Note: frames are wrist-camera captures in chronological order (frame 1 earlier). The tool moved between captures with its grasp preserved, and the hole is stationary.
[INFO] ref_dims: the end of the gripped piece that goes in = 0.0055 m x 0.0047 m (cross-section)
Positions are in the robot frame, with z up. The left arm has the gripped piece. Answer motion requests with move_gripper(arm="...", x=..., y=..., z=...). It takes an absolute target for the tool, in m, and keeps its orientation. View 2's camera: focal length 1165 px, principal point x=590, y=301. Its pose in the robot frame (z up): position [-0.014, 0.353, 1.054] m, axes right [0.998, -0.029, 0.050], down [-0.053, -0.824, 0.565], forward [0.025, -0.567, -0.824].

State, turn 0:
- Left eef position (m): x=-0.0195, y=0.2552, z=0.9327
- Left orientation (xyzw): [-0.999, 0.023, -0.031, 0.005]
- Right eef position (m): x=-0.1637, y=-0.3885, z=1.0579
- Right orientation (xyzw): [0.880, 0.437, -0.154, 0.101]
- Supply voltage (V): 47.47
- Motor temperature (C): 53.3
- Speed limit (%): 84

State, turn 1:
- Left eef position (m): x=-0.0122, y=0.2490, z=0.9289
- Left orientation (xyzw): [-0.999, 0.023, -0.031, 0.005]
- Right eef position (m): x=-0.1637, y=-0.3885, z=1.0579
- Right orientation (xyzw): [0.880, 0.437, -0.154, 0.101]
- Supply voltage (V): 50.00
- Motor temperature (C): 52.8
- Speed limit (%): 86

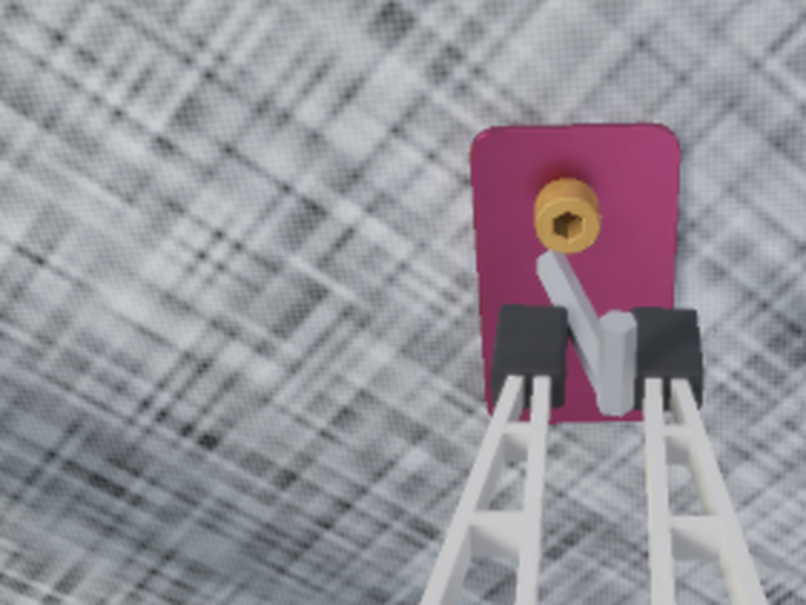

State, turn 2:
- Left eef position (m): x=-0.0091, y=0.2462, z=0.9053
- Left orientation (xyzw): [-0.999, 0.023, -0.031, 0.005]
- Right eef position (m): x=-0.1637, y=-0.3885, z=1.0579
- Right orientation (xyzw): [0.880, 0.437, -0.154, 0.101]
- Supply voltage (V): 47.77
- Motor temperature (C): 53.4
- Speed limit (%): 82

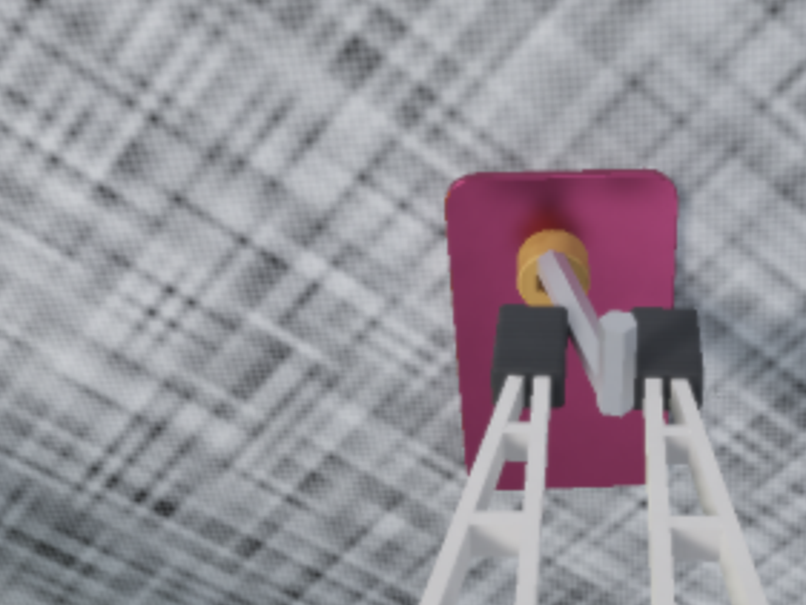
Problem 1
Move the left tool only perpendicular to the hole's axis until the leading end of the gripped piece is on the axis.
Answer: move_gripper(arm="left", x=-0.0087, y=0.2413, z=0.9053)

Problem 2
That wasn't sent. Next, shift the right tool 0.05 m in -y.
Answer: move_gripper(arm="right", x=-0.1637, y=-0.4385, z=1.0579)
